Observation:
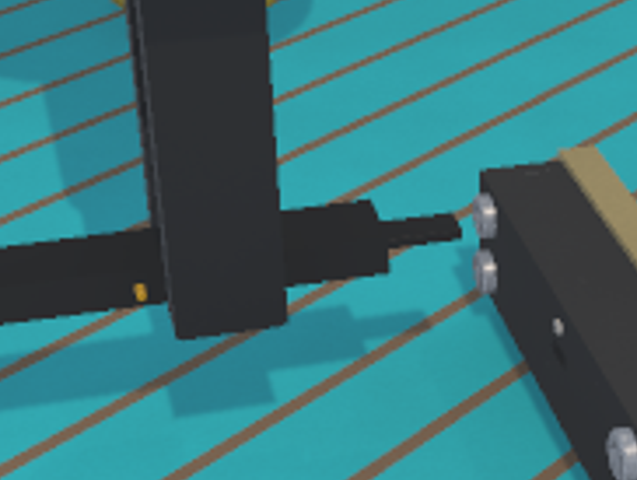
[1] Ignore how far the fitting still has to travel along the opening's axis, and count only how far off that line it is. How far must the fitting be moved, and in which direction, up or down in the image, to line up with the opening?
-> 18 mm down
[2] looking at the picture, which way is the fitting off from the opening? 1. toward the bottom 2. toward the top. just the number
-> 2
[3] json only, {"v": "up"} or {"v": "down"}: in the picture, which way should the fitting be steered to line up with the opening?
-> {"v": "down"}
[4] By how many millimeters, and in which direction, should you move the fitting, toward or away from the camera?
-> 7 mm toward the camera
